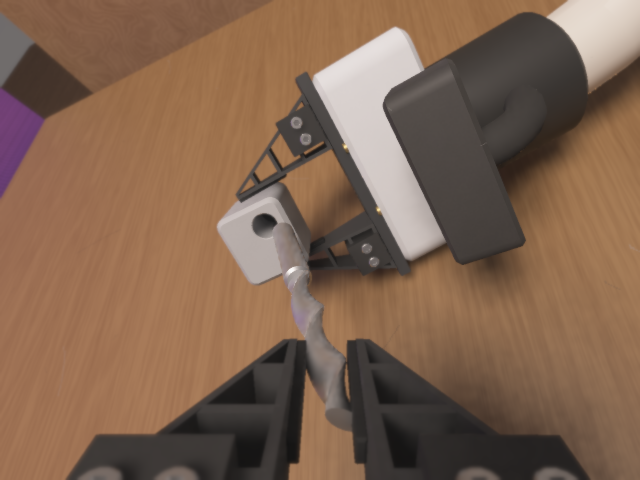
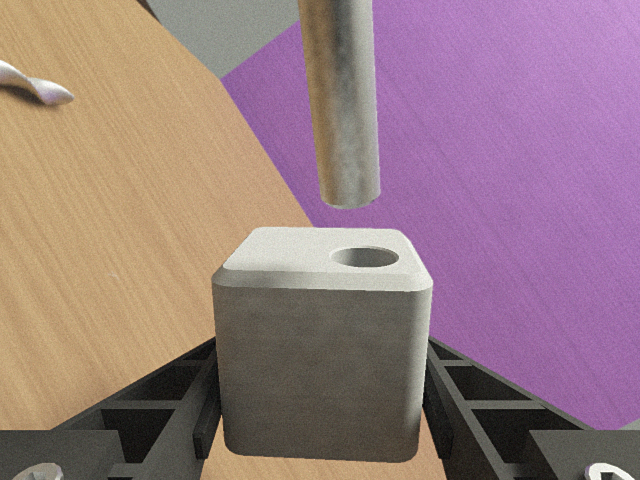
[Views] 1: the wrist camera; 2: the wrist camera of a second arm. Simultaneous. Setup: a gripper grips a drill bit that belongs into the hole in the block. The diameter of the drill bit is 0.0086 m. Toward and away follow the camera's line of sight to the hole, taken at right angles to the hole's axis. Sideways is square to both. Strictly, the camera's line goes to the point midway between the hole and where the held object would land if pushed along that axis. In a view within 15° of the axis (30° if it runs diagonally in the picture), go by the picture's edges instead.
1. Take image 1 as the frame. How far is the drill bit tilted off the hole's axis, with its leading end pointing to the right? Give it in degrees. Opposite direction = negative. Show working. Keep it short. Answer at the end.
Leading end at (282, 231)
50 mm back along its center line: (301, 288)
If it were straight, that would be at (264, 288)
The difference has a component of 34.2 px to the right
At about 3.45 px/mm, that's 34.2 / 3.45 = 9.9 mm
Its rear end leans asin(9.9 / 50) = 11° that way, so its leading end points to the left
So: -11
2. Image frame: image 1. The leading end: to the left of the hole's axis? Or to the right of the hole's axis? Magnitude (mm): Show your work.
Leading end at (282, 231), hole at (265, 226)
Gap along the axis ≈ 11.4 mm
Pushed straight in, it lands at (285, 223)
Its miss has a component of 17.8 px to the right
Scale that way ≈ 2.3 px/mm
Offset = 17.8 / 2.3 = 7.7 mm
So: Right, 7.7 mm
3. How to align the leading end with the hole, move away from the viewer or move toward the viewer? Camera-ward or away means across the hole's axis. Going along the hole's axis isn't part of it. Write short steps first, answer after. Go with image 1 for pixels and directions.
Image 1: leading end at (282, 231), hole at (265, 226)
Image 2: leading end at (350, 199), hole at (363, 255)
Let g be the gap along the axis, d the offset away from image 1's camera, and s the offset to the right in image 1
s ≈ 7.7 mm
In image 1 it looks -1.1 mm out along the axis: 0.34 g + 0.94 d - 0.06 s = -1.1
In image 2 it looks 8.0 mm out along the axis: 0.95 g + 0.23 d - 0.22 s = 8.0
Solving: g = 11.4 mm, d = -4.8 mm
So: Away
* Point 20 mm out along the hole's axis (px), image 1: (257, 242)
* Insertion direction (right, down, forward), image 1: [0.01, -0.34, 0.94]
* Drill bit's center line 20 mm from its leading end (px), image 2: (338, 46)
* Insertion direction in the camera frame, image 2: [0.00, 0.96, 0.27]
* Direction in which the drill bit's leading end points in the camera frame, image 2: [0.11, 0.89, 0.44]
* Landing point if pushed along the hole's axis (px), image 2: (348, 273)
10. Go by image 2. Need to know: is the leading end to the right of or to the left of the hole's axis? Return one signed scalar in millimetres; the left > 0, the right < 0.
+2.3
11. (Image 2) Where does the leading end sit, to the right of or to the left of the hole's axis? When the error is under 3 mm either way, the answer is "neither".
neither
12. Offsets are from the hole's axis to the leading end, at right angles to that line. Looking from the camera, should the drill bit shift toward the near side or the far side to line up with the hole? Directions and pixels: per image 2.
Far side
